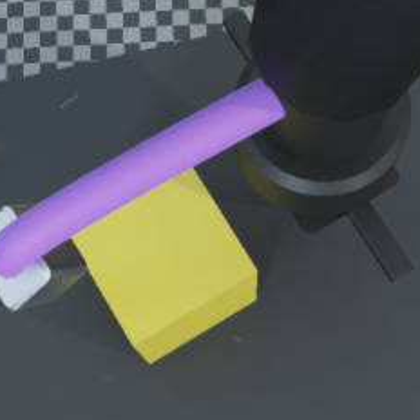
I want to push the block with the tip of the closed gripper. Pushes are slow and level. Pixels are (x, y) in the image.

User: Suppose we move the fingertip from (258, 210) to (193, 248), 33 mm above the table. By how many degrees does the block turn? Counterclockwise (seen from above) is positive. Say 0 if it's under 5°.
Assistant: 0

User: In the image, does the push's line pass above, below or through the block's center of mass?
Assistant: Through it

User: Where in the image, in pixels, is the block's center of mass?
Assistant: (166, 265)

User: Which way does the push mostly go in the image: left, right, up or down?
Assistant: left
